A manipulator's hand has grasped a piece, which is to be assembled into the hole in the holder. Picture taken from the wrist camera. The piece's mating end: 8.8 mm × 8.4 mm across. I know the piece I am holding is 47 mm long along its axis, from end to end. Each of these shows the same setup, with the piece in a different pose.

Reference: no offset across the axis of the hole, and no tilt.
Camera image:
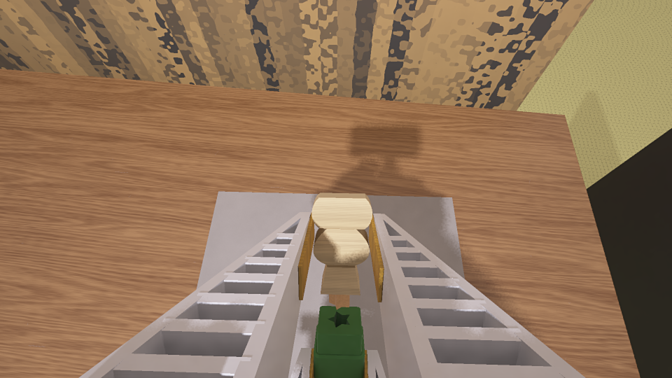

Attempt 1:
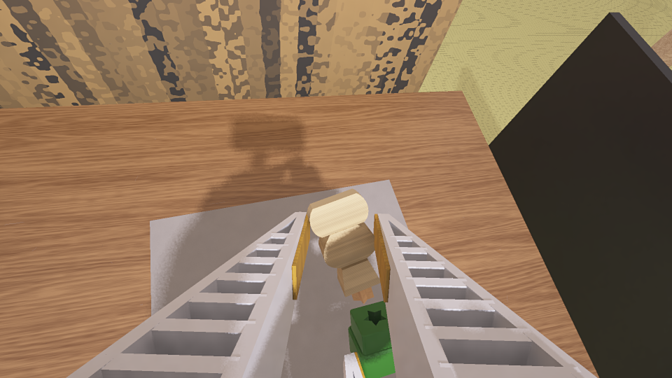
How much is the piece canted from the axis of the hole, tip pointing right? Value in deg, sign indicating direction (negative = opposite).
11
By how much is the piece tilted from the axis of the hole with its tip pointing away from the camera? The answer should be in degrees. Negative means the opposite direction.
4
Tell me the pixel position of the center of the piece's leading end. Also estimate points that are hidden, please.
(363, 296)
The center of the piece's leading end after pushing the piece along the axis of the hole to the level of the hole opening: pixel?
(365, 319)
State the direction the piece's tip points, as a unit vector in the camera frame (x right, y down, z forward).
[0.27, 0.88, 0.38]

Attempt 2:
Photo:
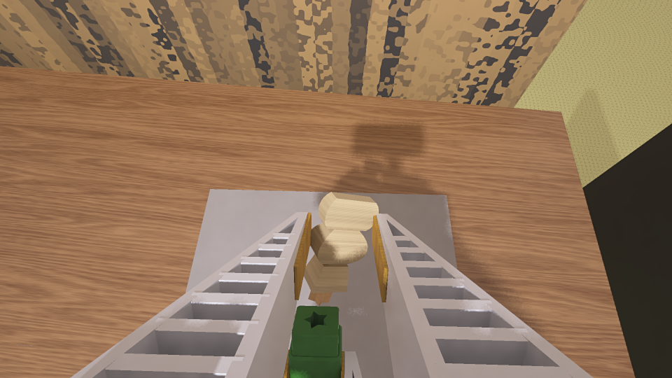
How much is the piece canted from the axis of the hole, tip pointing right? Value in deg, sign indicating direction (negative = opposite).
-17
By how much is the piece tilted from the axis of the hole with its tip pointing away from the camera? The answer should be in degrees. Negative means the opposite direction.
2
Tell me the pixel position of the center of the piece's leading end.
(318, 298)
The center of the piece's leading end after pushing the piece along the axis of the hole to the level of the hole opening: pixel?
(318, 311)
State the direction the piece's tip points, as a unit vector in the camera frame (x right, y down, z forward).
[-0.30, 0.90, 0.33]

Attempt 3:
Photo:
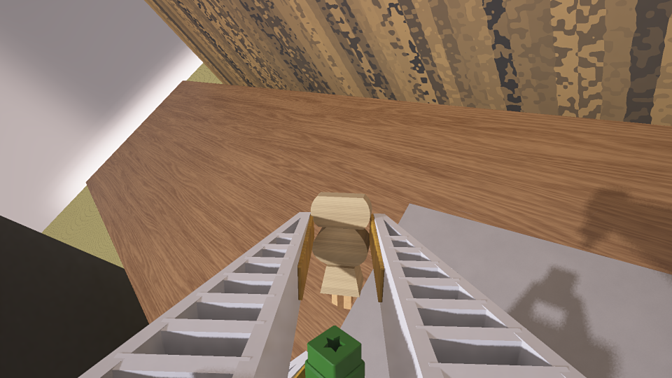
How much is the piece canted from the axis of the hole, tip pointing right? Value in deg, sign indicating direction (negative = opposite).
0
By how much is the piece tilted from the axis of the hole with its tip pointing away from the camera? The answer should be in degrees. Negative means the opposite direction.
0
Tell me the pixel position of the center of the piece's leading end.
(343, 304)
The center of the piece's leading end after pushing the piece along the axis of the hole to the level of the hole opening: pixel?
(343, 350)
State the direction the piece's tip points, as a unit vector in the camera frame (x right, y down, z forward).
[0.02, 0.96, 0.29]

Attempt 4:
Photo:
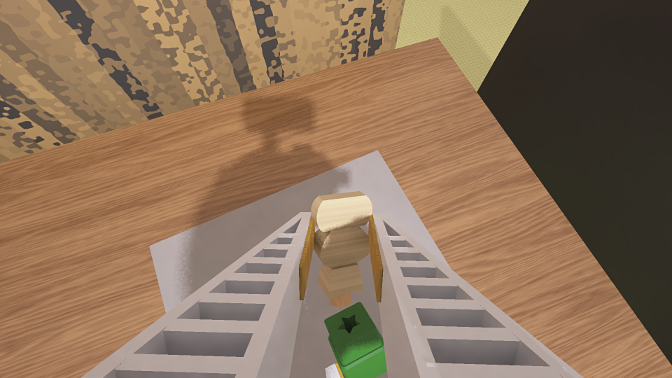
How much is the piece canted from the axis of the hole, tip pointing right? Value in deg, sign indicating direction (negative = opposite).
-19
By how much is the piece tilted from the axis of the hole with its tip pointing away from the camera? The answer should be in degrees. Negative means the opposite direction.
-2
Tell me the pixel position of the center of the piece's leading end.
(340, 303)
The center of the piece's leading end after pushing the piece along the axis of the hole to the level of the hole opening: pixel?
(345, 317)
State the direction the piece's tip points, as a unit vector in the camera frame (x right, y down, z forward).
[-0.01, 0.95, 0.32]

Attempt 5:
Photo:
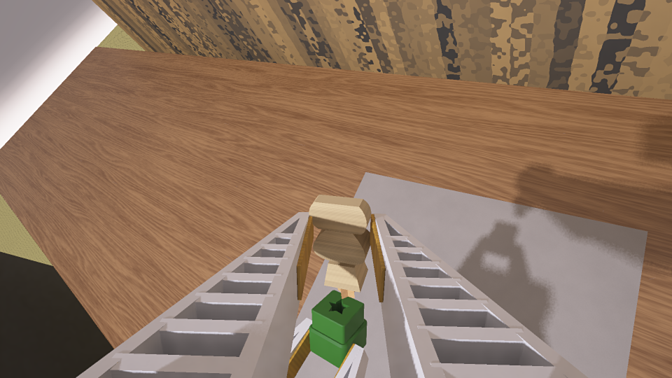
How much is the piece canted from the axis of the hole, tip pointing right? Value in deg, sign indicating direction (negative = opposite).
4
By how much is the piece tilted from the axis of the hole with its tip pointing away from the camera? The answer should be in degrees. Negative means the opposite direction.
9
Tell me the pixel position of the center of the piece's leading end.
(348, 292)
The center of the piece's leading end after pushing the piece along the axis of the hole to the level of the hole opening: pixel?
(348, 310)
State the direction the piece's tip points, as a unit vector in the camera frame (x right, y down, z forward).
[0.09, 0.86, 0.51]

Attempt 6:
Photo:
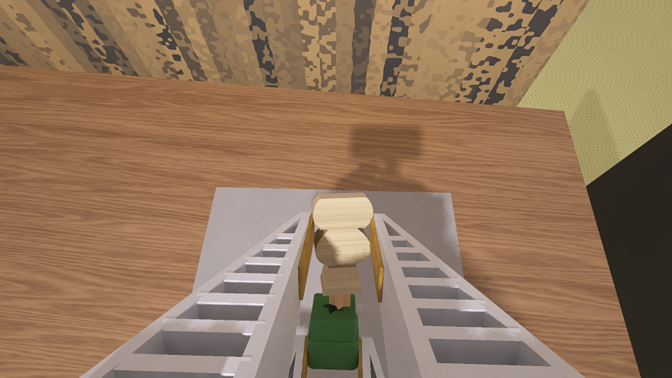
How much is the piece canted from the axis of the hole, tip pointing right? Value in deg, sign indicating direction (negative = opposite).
0
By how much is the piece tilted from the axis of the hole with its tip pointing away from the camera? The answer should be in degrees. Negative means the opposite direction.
0
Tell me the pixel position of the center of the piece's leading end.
(340, 303)
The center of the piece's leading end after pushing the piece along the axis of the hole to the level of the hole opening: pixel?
(340, 306)
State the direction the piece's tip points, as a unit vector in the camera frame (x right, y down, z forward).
[-0.01, 0.95, 0.32]
